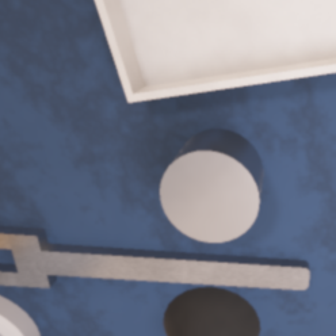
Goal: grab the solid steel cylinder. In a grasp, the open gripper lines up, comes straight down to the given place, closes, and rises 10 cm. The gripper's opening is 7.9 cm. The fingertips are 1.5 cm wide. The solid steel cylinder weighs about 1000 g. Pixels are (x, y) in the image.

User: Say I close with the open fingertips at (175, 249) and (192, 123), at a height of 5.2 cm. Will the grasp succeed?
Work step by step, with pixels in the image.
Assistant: Way in: clear.
Between the pads: nothing. They close 0.3 cm short of it.
Answer: No
